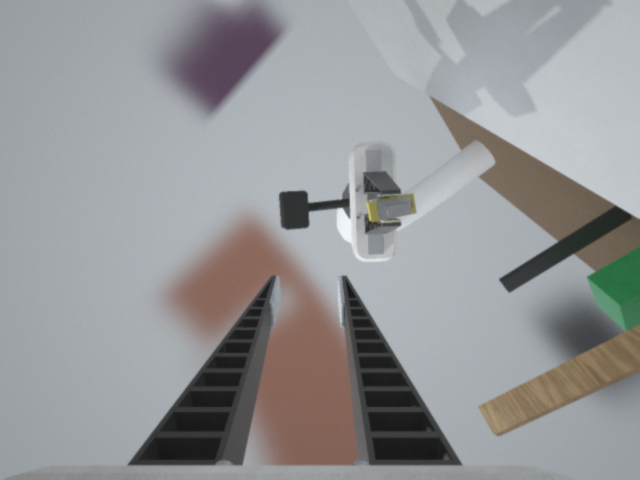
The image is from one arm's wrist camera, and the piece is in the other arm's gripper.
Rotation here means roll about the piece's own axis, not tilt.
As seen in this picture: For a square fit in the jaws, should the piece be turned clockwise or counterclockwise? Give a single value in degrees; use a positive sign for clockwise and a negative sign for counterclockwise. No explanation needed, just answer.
9

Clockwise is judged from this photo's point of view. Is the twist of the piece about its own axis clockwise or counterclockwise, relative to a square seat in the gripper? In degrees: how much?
9 degrees counterclockwise
